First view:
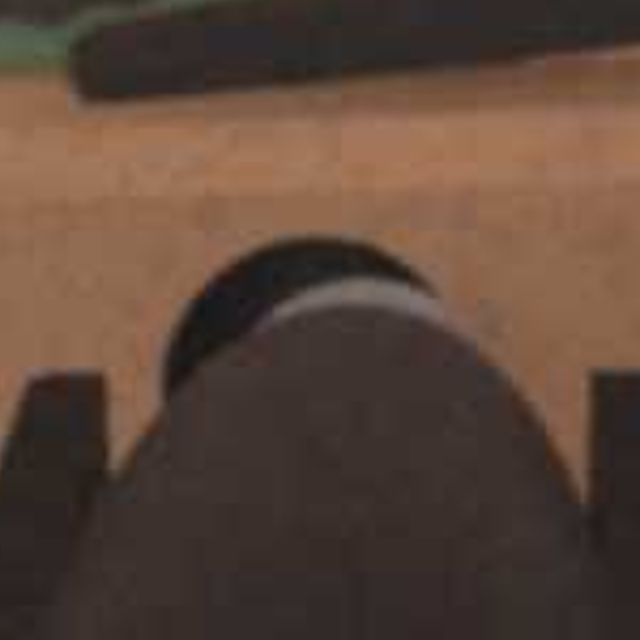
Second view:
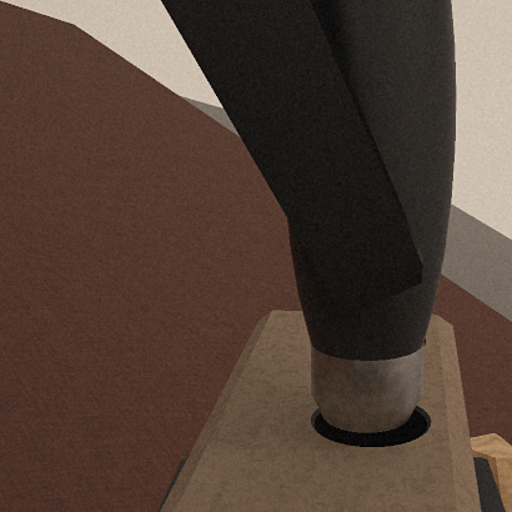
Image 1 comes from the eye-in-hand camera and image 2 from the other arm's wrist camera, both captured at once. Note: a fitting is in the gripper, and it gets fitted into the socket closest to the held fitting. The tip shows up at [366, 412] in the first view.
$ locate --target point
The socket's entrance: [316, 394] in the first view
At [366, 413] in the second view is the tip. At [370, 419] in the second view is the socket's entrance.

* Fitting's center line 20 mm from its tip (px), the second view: [368, 198]
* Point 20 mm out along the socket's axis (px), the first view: [286, 559]
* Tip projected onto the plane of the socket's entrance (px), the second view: [366, 428]
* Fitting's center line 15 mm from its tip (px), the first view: [349, 535]

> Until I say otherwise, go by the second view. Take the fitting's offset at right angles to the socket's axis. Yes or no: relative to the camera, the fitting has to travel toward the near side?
No
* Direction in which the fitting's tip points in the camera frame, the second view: [-0.01, 0.99, 0.13]
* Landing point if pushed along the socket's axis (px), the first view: [367, 403]
